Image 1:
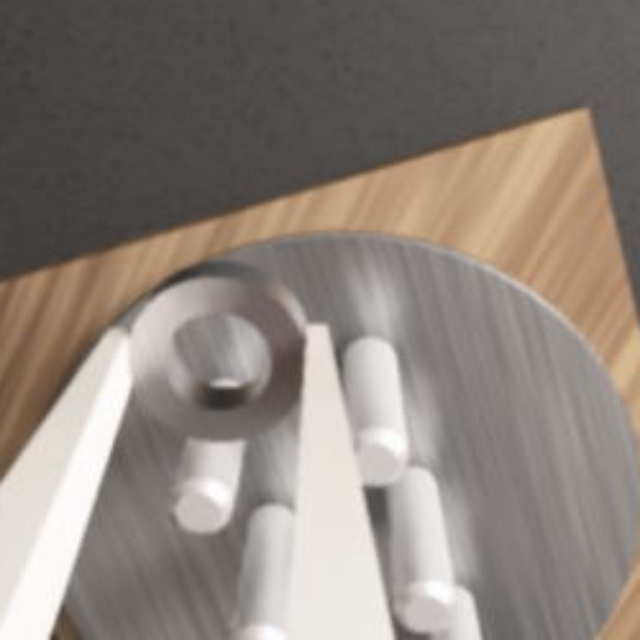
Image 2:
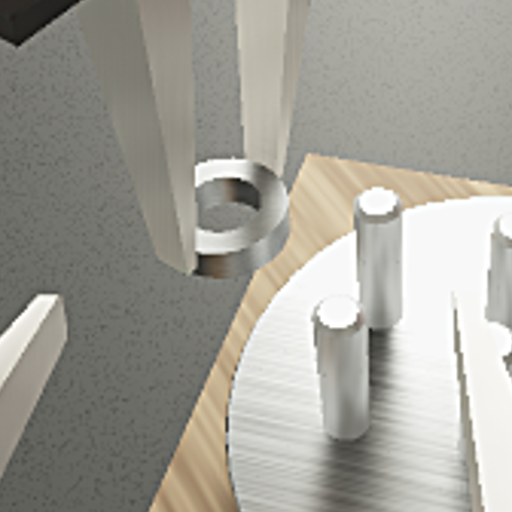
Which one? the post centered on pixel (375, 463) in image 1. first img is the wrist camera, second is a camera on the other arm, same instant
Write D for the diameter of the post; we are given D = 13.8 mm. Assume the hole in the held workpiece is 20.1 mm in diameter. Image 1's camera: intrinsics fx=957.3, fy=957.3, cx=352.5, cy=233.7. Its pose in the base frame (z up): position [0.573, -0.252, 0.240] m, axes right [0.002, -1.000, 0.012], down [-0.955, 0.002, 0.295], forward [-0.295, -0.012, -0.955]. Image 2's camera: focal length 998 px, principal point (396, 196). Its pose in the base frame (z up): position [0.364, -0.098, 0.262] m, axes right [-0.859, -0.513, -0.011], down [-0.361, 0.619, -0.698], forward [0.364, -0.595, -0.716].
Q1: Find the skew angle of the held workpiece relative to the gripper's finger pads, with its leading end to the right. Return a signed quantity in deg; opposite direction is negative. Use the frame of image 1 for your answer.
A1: 0
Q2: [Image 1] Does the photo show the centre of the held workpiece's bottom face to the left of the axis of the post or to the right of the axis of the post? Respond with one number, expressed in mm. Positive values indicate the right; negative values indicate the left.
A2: -33
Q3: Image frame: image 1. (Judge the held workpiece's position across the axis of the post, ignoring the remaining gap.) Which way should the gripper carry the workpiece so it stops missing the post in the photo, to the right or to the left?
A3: It should carry it to the right.
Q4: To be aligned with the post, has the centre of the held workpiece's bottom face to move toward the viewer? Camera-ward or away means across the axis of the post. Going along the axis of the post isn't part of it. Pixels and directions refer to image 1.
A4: no
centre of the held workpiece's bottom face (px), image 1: (223, 341)
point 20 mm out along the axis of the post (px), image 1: (379, 518)
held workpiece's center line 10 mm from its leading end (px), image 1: (217, 362)
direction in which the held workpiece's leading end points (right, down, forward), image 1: [-0.01, -0.30, 0.96]
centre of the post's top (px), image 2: (377, 201)
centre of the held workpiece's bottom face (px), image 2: (227, 229)
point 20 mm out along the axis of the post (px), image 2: (375, 147)
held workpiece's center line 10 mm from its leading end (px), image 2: (222, 203)
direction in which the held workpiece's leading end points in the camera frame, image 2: [0.01, 0.70, 0.72]
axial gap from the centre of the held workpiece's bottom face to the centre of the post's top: 1 mm
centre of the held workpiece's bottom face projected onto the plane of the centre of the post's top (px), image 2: (228, 233)
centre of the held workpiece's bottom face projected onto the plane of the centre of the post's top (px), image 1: (224, 338)
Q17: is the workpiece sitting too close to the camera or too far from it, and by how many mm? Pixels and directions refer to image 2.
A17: too close to the camera, 6 mm
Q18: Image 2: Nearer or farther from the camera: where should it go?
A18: farther
